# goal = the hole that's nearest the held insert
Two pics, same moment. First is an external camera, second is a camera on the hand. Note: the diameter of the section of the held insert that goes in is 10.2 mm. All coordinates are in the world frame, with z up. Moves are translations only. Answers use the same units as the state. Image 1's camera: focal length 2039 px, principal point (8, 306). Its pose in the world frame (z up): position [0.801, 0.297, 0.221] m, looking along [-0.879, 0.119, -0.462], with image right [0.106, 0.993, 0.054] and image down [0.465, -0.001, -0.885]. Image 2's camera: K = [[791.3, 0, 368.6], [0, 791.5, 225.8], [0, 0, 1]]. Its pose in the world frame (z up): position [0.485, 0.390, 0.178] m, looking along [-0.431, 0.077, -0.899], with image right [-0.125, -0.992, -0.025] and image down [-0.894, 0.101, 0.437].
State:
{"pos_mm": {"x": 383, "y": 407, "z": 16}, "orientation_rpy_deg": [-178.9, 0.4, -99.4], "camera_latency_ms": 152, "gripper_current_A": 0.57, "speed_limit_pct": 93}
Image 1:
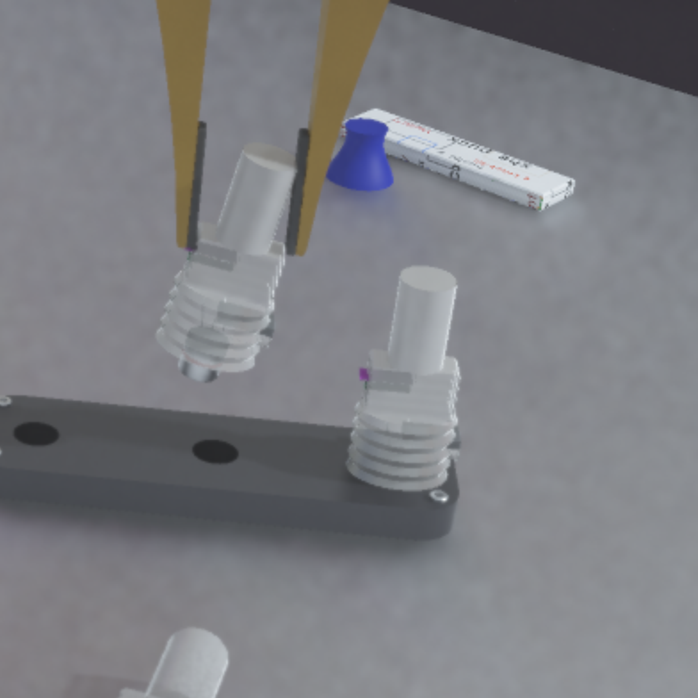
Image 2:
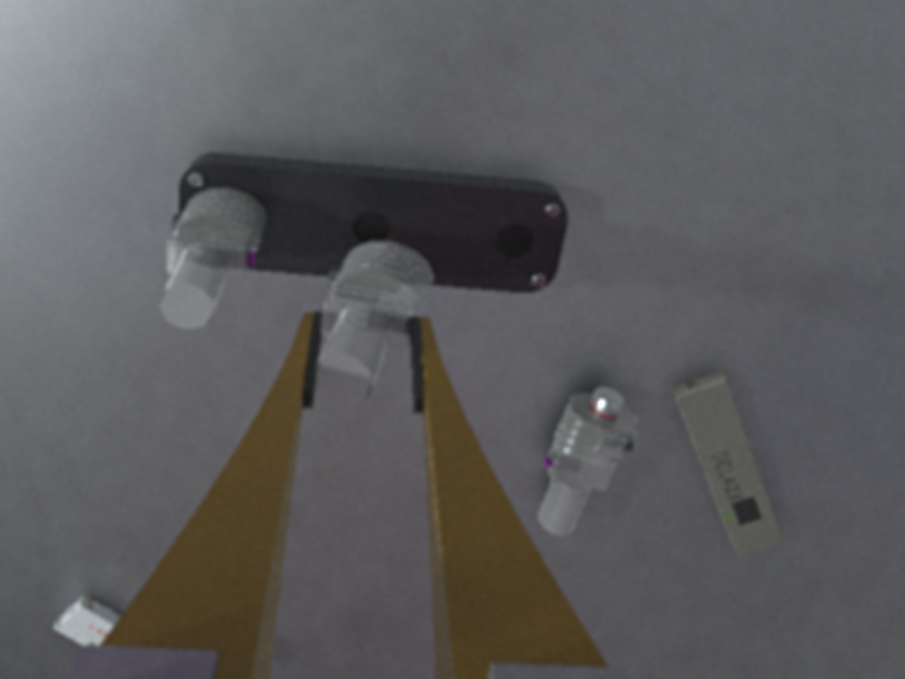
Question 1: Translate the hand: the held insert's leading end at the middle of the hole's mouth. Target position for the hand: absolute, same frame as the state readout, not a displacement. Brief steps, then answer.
Now at {"x": 383, "y": 407, "z": 16}
Move by {"x": 0, "y": 7, "z": -23}
x: 383 + 0 = 383
y: 407 + 7 = 414
z: 16 - 23 = -7
Answer: {"x": 383, "y": 414, "z": -7}
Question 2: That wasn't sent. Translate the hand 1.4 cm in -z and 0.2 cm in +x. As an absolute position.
{"x": 385, "y": 407, "z": 2}
